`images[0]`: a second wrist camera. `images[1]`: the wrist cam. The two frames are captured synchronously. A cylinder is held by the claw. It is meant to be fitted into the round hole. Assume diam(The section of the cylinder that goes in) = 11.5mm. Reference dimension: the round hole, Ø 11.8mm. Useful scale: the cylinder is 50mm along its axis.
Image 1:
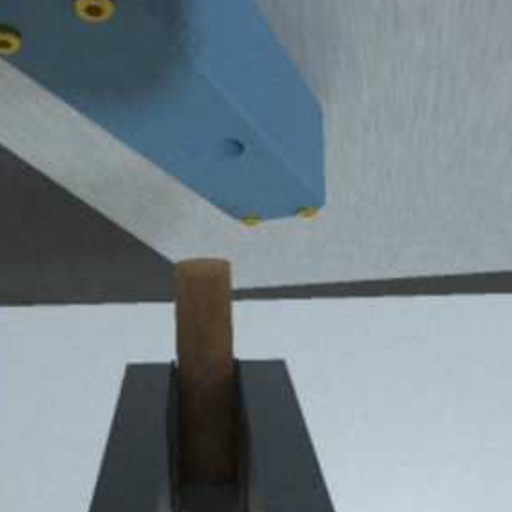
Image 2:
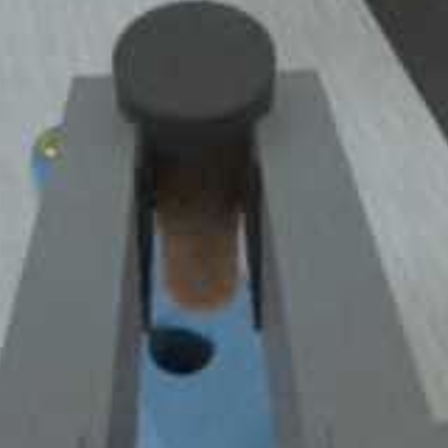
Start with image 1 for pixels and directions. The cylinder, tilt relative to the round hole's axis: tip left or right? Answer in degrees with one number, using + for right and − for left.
-1

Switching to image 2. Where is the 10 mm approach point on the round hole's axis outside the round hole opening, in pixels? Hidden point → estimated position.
[180, 315]

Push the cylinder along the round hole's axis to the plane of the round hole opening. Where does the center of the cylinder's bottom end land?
[198, 350]

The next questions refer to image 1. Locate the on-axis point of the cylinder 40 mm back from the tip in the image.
[208, 465]

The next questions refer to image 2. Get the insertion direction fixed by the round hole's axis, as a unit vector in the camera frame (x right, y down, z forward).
[0.06, 0.66, 0.75]

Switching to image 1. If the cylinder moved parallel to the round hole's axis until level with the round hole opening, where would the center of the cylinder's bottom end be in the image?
[201, 147]

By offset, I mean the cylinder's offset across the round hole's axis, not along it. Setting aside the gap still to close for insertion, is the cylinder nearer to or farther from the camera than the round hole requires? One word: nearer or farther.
nearer

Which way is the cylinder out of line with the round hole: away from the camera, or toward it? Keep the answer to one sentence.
It is out of line toward the camera.

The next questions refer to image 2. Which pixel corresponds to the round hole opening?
[181, 342]

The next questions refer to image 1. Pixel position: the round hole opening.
[215, 149]

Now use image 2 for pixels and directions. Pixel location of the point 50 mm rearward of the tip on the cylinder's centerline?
[193, 54]

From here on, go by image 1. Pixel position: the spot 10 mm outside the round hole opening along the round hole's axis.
[216, 196]

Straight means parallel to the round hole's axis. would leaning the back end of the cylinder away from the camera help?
no

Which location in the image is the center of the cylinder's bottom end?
[202, 263]

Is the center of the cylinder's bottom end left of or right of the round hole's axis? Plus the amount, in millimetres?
Left, 2.9 mm

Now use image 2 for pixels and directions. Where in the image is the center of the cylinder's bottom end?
[200, 280]

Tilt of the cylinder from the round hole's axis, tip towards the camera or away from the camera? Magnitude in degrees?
Towards, 2°
